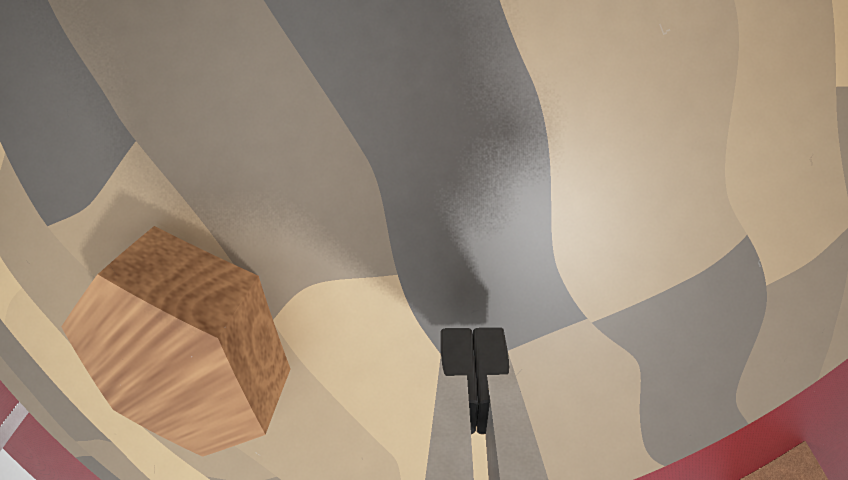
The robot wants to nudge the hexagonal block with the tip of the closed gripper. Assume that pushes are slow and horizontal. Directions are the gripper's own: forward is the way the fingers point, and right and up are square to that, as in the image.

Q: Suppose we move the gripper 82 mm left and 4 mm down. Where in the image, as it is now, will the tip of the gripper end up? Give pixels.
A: [219, 345]

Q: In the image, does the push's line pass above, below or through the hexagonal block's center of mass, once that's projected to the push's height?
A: Through it

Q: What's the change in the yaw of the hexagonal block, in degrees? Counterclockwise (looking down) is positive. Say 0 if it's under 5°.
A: 0

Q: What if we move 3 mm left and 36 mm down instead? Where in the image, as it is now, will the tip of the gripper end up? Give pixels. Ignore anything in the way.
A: [456, 421]
